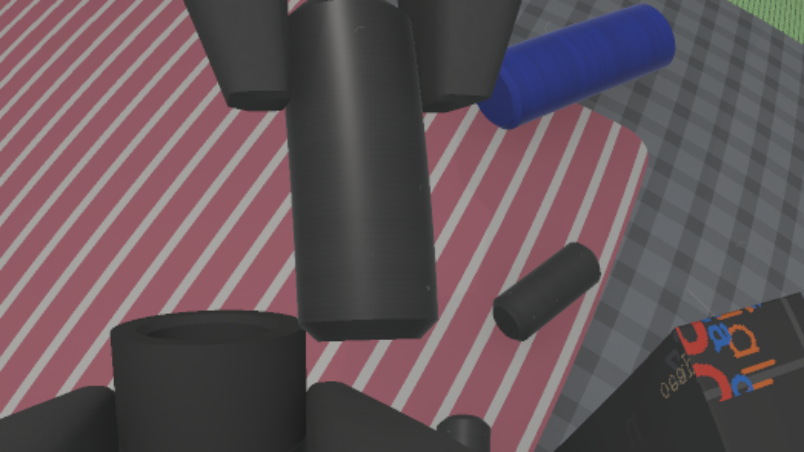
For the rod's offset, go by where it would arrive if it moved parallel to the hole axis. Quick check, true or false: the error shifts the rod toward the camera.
True

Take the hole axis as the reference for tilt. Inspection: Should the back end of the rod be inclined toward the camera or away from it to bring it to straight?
The back end should be inclined 12° toward the camera.

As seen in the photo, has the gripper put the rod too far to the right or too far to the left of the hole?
It has put it too far to the right.

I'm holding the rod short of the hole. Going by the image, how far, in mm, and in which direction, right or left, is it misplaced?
19.3 mm, right
